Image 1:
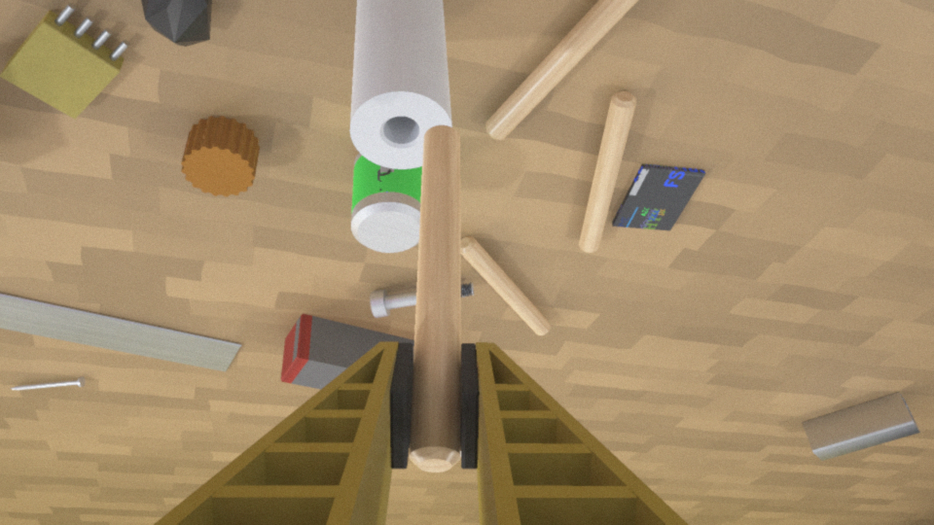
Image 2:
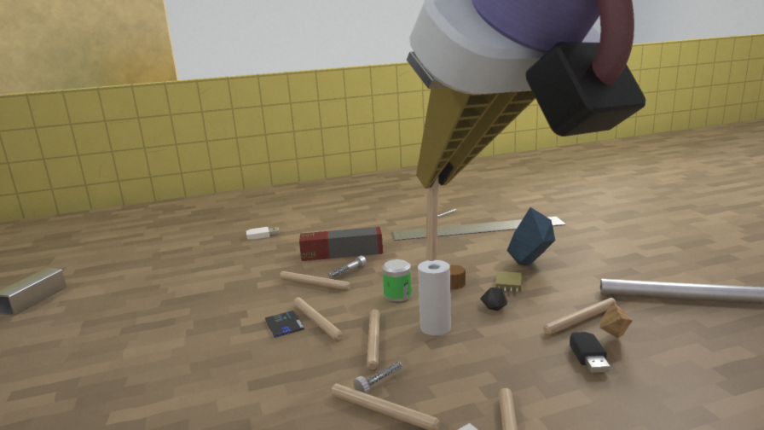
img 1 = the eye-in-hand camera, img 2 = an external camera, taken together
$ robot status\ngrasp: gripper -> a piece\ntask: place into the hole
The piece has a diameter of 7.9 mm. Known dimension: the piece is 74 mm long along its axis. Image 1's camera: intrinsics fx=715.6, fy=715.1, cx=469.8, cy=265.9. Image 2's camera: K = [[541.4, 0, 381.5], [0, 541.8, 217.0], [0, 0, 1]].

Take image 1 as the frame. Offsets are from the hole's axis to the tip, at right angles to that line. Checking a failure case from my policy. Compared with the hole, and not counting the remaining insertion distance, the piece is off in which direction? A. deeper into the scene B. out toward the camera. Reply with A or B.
B
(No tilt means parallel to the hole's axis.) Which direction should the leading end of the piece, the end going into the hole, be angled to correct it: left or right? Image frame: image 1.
left
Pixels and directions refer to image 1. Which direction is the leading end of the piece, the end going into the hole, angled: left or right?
right
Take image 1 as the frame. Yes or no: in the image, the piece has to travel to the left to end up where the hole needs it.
Yes
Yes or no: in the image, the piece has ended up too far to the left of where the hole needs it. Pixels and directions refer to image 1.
No
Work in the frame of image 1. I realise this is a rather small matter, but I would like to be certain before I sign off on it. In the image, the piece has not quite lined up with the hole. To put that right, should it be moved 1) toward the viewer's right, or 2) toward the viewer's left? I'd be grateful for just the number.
2
